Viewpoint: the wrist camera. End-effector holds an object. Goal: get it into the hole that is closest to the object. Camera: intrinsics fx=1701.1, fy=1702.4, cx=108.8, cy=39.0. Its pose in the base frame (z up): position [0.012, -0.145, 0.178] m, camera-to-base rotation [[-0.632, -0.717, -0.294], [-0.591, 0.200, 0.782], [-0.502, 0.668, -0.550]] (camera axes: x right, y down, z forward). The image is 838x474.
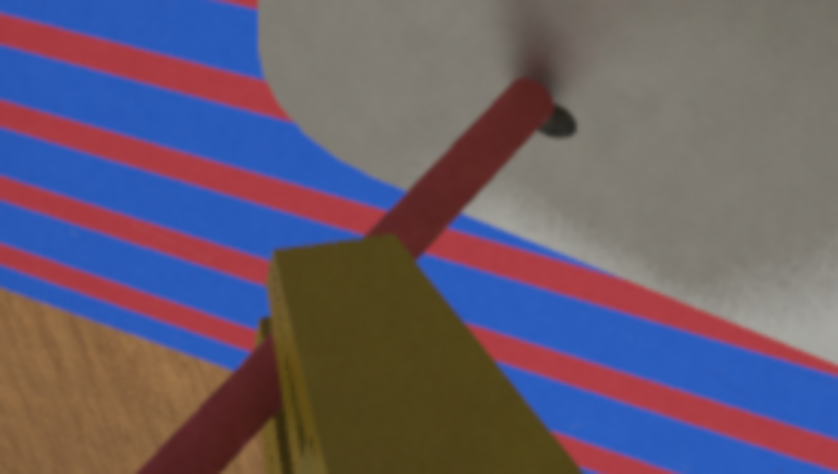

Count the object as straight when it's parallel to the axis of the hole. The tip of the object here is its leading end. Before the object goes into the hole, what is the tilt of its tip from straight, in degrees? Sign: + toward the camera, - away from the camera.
-5.0°
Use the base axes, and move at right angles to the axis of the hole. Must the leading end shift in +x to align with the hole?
No
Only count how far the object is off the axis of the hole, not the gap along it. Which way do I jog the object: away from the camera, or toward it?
away
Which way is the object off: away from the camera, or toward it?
toward
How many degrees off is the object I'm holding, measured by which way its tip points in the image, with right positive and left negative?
10.9°
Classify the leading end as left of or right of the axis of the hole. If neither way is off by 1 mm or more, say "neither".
Left
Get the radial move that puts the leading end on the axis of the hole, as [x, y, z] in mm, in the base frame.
[-3.2, 0.3, 0.0]
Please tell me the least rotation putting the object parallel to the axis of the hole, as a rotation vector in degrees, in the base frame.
[3, -12, 0]
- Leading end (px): (531, 98)
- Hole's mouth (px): (551, 119)
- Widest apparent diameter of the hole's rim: 55 px
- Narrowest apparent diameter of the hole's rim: 34 px
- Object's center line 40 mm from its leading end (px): (269, 376)
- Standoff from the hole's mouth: 0.6 mm
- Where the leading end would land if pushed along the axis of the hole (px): (533, 94)
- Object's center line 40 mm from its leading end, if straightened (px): (343, 452)
